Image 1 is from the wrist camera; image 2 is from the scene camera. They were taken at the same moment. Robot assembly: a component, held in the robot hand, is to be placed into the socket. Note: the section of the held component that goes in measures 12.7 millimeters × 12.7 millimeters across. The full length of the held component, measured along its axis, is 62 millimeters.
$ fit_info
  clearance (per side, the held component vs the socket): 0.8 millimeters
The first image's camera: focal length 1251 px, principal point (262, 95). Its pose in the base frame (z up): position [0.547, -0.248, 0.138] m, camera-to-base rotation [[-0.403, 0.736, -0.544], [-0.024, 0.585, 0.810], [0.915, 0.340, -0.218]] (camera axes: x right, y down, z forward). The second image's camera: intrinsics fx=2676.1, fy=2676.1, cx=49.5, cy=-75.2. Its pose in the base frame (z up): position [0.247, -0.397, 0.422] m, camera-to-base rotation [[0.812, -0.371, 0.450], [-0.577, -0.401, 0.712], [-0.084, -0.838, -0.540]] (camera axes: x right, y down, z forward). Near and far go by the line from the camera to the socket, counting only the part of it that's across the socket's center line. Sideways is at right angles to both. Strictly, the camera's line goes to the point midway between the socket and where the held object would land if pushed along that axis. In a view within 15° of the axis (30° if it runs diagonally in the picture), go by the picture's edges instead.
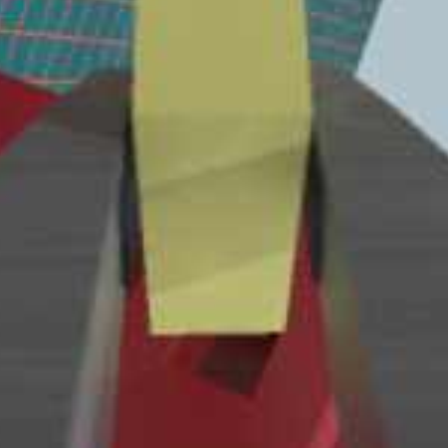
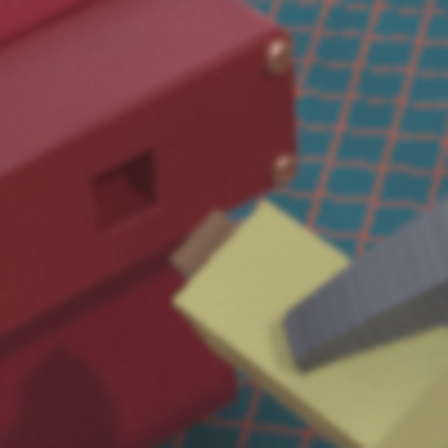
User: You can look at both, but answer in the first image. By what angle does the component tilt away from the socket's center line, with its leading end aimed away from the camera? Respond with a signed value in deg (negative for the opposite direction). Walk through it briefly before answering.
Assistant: If it were straight, the component would be seen about 27° from end-on
It's seen about 26° from end-on
Its rear end leans 27 - 26 = 1° towards the camera, so its leading end points away from the camera
So: 1
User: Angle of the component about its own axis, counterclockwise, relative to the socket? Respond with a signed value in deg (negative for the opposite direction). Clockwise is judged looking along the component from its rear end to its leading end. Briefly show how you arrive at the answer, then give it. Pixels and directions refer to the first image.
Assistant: Across its leading end, its midline runs from (174, 281) to (257, 279)
Matched to the socket, that would run from (178, 264) to (254, 296)
So it's rolled about 26° counterclockwise
So: 26
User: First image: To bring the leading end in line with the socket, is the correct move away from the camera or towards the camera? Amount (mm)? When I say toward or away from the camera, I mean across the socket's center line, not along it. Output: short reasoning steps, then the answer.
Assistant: The first image: leading end at (216, 280), socket at (226, 340)
The second image: leading end at (206, 251), socket at (126, 193)
Let g be the gap along the axis, d the offset away from the first image's camera, and s the offset to the right in the first image
s ≈ -1.5 mm
In the first image it looks 8.5 mm out along the axis: 0.42 g + 0.91 d + 0.01 s = 8.5
In the second image it looks 18.2 mm out along the axis: 0.76 g - 0.11 d - 0.64 s = 18.2
Solving: g = 22.5 mm, d = -1.0 mm
So: 1.0 mm away
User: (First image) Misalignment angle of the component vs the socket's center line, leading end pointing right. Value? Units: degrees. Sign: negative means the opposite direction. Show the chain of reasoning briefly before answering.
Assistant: Leading end at (216, 280)
50 mm back along its center line: (219, 81)
If it were straight, that would be at (213, 73)
The difference has a component of 6.0 px right
At about 8.92 px/mm, that's 6.0 / 8.92 = 0.7 mm
Its rear end leans asin(0.7 / 50) = 1° that way, so its leading end points left
So: -1
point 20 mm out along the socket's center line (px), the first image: (226, 282)
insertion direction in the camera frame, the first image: [-0.02, 0.59, 0.81]
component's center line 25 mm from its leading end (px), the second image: (294, 316)
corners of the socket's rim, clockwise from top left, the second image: (93, 179), (153, 148), (157, 206), (98, 238)
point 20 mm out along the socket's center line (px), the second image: (190, 244)
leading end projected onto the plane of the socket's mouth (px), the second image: (133, 193)
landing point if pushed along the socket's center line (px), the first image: (217, 346)
